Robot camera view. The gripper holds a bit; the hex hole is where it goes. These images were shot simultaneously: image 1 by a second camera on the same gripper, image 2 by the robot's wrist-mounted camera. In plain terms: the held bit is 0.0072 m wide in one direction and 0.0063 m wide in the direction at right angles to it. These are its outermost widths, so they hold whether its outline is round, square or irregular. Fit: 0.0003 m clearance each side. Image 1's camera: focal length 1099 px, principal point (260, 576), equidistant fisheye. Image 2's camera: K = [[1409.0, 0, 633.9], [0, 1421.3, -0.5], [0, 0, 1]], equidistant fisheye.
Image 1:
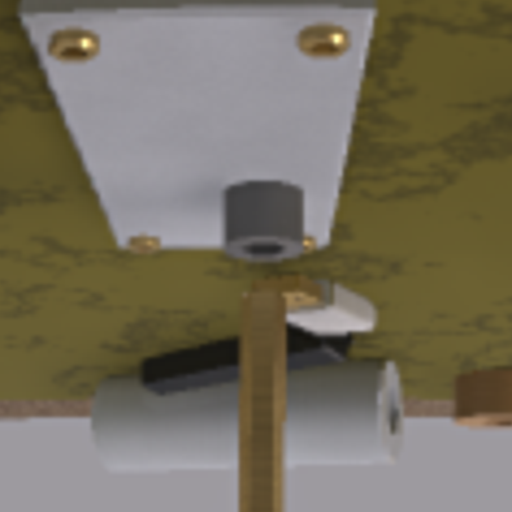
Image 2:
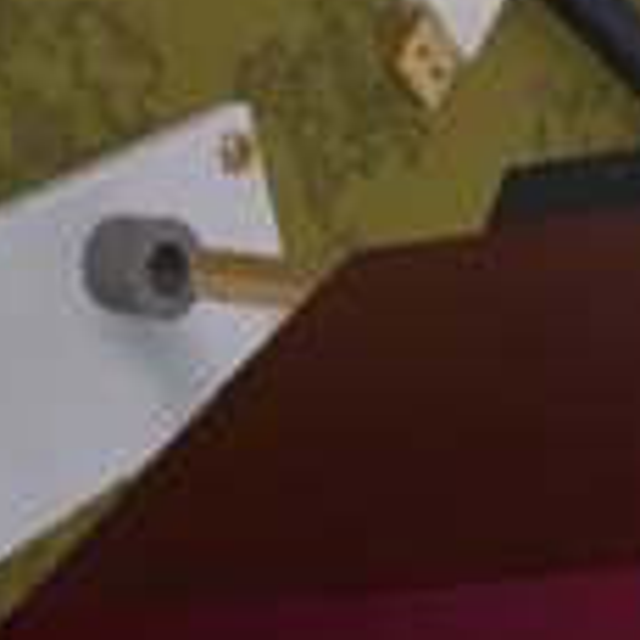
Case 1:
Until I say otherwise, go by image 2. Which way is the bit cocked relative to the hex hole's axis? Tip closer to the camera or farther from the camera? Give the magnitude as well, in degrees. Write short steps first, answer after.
If it were straight, the bit would be seen about 43° from end-on
It's seen about 44° from end-on
Its rear end leans 44 - 43 = 1° farther from the camera, so its tip points closer to the camera
So: closer, 1 degree
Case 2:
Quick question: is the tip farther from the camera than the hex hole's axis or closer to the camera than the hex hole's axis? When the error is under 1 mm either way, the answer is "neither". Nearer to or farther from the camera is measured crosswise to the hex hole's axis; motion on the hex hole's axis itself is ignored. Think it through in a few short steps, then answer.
Image 2: tip at (208, 274), hex hole at (168, 269)
Image 1: tip at (263, 293), hex hole at (263, 249)
Let g be the gap along the axis, d the offset away from image 2's camera, and s the offset downward in image 2
s ≈ 0.0 mm
In image 2 it looks 5.1 mm out along the axis: 0.66 g + 0.75 d = 5.1
In image 1 it looks 7.3 mm out along the axis: 0.96 g + 0.26 d - 0.14 s = 7.3
Solving: g = 7.6 mm, d = 0.1 mm
So: neither
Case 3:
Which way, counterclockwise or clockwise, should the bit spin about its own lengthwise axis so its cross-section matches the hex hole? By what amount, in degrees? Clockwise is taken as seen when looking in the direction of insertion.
Hard to tell from this view: probably between 23 degrees clockwise and 9 degrees counterclockwise. I'd look again from closer, or from another side.
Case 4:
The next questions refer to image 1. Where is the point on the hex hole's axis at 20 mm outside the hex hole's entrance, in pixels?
(263, 368)
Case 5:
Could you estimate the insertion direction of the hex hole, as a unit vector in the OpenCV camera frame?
[0.00, -1.00, 0.00]
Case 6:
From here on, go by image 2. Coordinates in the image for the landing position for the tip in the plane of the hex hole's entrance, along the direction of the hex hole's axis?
(168, 269)
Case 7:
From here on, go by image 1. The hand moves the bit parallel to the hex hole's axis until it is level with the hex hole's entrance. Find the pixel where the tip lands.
(263, 249)
